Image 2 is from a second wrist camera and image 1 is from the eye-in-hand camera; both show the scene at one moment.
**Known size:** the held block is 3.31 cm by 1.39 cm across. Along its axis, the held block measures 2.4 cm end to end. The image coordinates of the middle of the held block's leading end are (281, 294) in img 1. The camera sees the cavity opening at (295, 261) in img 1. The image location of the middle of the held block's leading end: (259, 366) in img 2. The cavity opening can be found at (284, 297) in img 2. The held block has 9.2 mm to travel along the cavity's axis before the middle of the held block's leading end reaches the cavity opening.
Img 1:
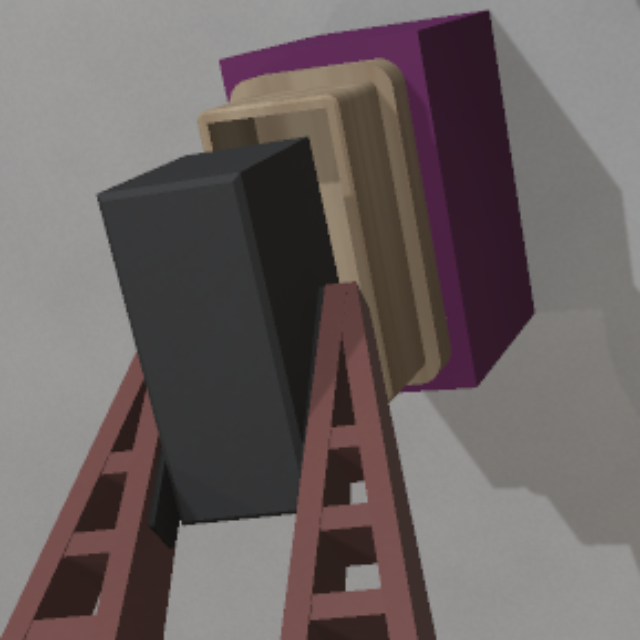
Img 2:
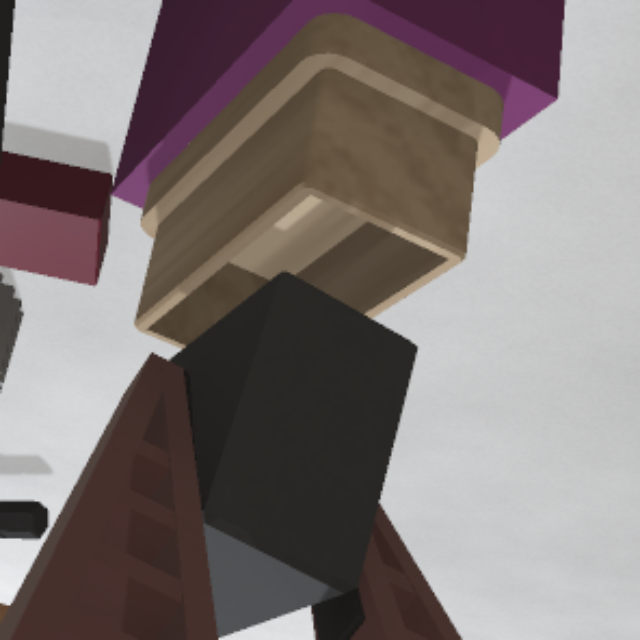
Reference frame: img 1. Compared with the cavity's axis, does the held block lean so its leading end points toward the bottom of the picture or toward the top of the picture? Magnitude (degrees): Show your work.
Leading end at (281, 294)
20 mm back along its center line: (220, 347)
If it were straight, that would be at (198, 351)
The difference has a component of 4.7 px toward the top of the picture
At about 9.9 px/mm, that's 4.7 / 9.9 = 0.5 mm
Its rear end leans asin(0.5 / 20) = 1° that way, so its leading end points toward the bottom of the picture
Final answer: down, 1°

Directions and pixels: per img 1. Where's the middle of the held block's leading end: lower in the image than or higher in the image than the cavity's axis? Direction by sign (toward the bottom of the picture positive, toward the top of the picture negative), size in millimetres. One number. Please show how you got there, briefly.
Leading end at (281, 294), cavity at (295, 261)
Gap along the axis ≈ 9.2 mm
Pushed straight in, it lands at (313, 272)
Its miss has a component of 9.7 px toward the bottom of the picture
Scale that way ≈ 8.3 px/mm
Offset = 9.7 / 8.3 = 1.2 mm
Final answer: 1.2

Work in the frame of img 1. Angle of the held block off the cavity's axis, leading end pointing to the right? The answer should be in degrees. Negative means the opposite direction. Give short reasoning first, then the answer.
Leading end at (281, 294)
20 mm back along its center line: (220, 347)
If it were straight, that would be at (198, 351)
The difference has a component of 22.5 px to the right
At about 9.59 px/mm, that's 22.5 / 9.59 = 2.3 mm
Its rear end leans asin(2.3 / 20) = 7° that way, so its leading end points to the left
Final answer: -7

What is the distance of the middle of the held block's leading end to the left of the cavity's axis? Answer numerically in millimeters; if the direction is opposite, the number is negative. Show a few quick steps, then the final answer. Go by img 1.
Leading end at (281, 294), cavity at (295, 261)
Gap along the axis ≈ 9.2 mm
Pushed straight in, it lands at (313, 272)
Its miss has a component of 17.3 px to the right
Scale that way ≈ 8.02 px/mm
Offset = 17.3 / 8.02 = 2.2 mm
Final answer: -2.2
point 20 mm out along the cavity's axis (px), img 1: (219, 310)
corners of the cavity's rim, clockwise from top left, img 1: (207, 123), (326, 107), (380, 394), (267, 401)
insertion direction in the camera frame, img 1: [0.24, -0.32, 0.91]
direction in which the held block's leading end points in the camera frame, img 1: [0.13, -0.31, 0.94]
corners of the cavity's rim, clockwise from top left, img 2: (146, 329), (310, 194), (449, 259), (264, 378)
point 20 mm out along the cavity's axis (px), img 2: (250, 483)
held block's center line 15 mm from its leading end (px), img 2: (214, 507)
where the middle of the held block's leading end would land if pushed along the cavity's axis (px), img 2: (275, 284)

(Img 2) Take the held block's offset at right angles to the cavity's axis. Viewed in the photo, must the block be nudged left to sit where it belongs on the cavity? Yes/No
No
